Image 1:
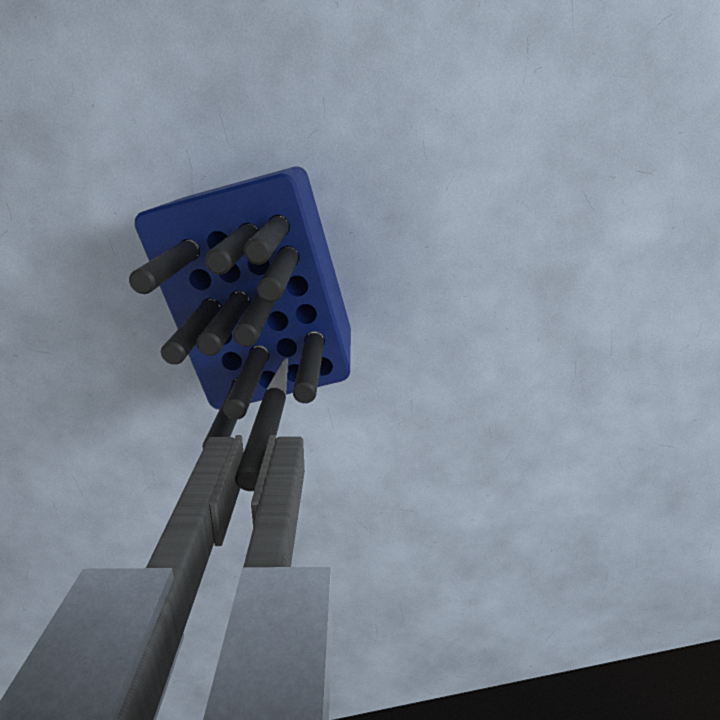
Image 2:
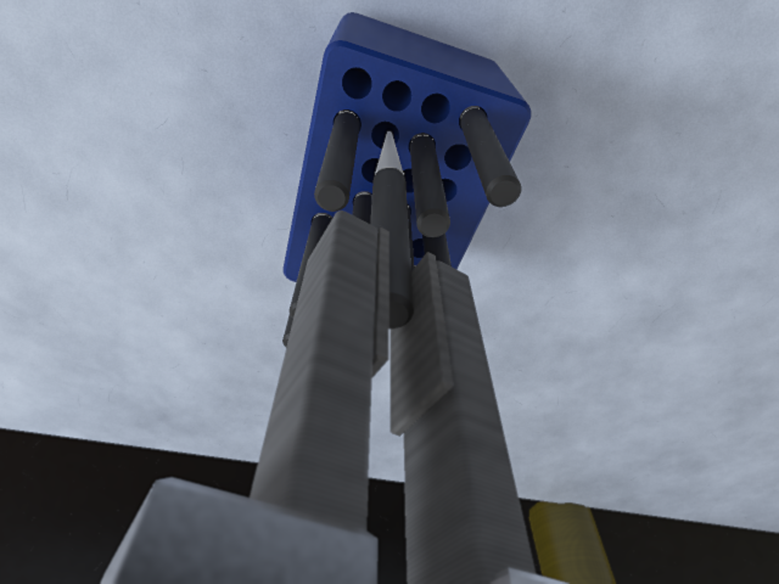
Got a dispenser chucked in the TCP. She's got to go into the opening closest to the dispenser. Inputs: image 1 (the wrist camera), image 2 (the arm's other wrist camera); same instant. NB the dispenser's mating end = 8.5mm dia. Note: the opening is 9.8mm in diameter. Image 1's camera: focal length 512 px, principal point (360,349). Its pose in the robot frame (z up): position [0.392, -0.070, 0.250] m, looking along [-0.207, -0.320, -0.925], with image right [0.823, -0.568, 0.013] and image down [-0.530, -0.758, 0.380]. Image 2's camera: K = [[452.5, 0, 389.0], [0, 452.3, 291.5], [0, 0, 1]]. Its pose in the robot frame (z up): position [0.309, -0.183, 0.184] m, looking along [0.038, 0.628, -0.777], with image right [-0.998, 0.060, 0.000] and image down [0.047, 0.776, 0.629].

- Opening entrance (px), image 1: (286,347)
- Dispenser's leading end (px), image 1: (286,359)
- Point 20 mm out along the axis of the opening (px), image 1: (281,365)
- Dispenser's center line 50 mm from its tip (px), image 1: (269,414)
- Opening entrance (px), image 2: (385,135)
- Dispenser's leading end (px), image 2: (389,133)
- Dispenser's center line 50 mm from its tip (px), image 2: (389,206)
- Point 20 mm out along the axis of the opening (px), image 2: (384,158)
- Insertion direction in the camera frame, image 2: [0.00, -0.63, 0.78]
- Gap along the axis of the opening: 6.7 mm
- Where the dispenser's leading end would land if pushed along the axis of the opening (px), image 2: (389,126)
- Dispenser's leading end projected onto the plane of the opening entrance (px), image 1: (287,354)
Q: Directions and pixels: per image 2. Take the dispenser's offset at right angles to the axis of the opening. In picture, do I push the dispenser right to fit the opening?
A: No
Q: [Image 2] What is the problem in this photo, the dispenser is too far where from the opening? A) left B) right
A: B
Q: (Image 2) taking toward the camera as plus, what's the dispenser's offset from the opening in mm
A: +3.0 mm
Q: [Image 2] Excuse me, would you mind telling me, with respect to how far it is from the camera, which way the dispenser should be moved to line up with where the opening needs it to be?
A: Farther from the camera
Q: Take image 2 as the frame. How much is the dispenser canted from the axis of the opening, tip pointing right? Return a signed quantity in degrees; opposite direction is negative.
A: 0
